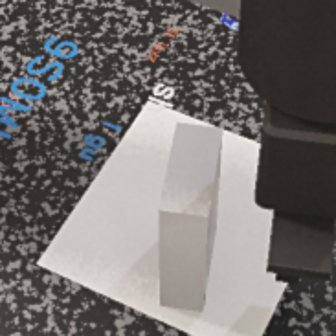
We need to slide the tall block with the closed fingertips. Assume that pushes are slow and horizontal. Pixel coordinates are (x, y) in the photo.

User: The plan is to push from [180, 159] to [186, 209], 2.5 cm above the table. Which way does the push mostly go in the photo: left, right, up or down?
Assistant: down

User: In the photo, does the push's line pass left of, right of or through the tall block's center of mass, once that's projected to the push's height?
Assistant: Through it

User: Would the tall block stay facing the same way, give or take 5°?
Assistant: Yes
